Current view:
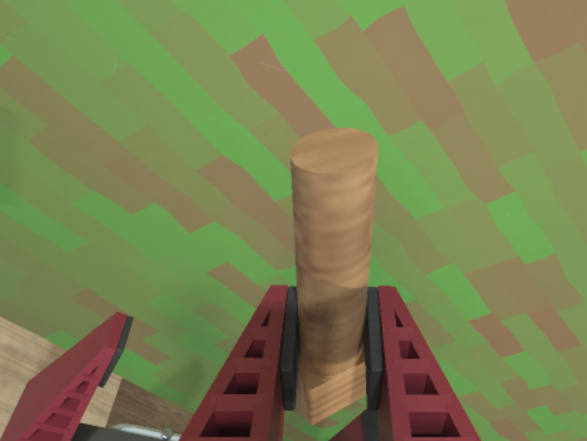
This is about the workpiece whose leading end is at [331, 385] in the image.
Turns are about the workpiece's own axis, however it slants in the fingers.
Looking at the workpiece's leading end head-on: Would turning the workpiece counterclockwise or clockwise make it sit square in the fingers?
Counterclockwise
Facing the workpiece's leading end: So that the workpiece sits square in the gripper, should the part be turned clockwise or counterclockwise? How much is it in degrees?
Counterclockwise, 29°
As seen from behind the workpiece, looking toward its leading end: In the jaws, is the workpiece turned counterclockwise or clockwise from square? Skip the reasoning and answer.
Counterclockwise
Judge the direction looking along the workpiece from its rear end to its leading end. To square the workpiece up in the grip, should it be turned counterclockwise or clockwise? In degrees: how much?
Clockwise, 29°
